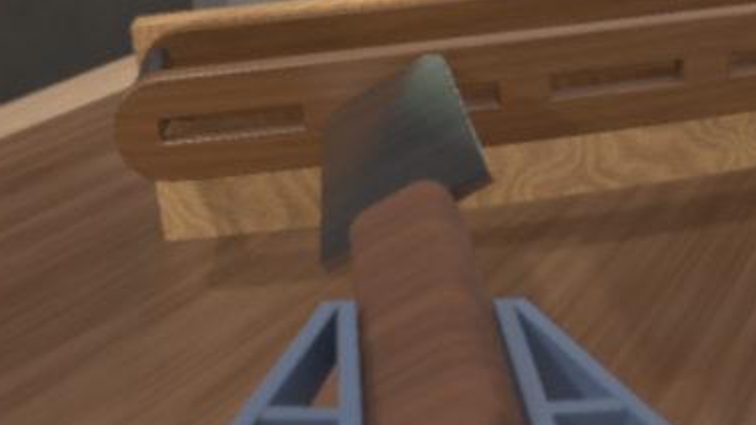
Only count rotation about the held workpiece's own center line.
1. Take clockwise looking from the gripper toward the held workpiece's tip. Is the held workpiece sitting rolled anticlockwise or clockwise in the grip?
Anticlockwise
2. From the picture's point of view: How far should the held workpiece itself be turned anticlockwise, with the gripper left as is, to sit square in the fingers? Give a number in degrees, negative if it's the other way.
-31.5
